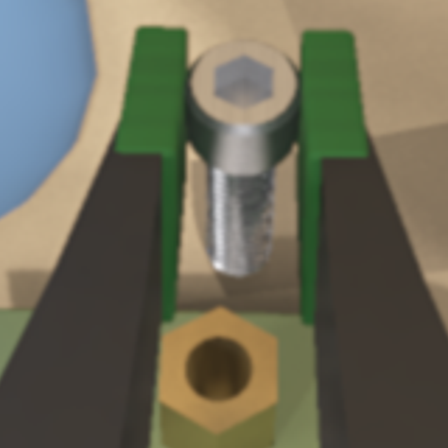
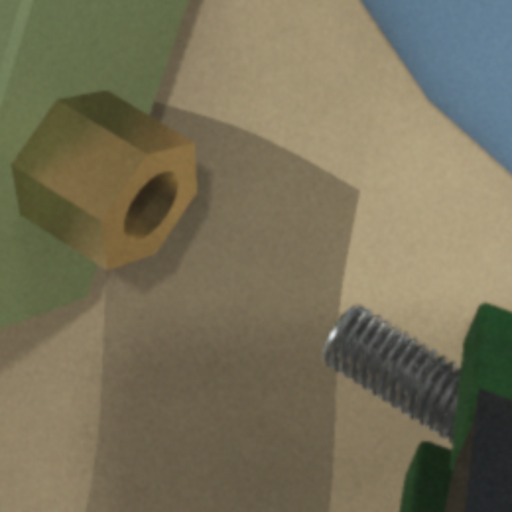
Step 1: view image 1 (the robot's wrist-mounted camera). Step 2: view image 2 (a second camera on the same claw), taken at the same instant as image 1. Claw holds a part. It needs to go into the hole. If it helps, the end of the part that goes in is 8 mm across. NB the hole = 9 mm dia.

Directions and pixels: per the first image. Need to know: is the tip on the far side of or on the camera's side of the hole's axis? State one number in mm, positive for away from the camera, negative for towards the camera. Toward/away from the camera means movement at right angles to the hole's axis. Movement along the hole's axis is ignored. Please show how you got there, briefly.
The first image: tip at (239, 247), hole at (218, 368)
The second image: tip at (341, 332), hole at (151, 206)
Let g be the gap along the axis, d the offset away from the first image's camera, and s the offset to the right in the first image
s ≈ 2.2 mm
In the first image it looks 13.7 mm out along the axis: 0.44 g + 0.9 d - 0.01 s = 13.7
In the second image it looks 25.1 mm out along the axis: 0.89 g + 0.4 d + 0.23 s = 25.1
Solving: g = 26.6 mm, d = 2.2 mm
Final answer: +2.2
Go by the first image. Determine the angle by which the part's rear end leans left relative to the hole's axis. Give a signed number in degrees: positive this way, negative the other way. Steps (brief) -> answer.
Tip at (239, 247)
30 mm back along its center line: (243, 99)
If it were straight, that would be at (243, 99)
The difference has a component of 0.0 px right
At about 9.44 px/mm, that's 0.0 / 9.44 = 0.0 mm
Its rear end leans asin(0.0 / 30) = 0° that way
Final answer: 0
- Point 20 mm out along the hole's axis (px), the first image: (219, 292)
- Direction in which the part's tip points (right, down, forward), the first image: [-0.03, 0.71, 0.70]
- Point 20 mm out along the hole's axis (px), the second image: (289, 291)
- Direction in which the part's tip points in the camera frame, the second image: [-0.84, -0.47, 0.27]
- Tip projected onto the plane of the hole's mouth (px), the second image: (157, 218)
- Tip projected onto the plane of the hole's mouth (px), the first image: (235, 352)
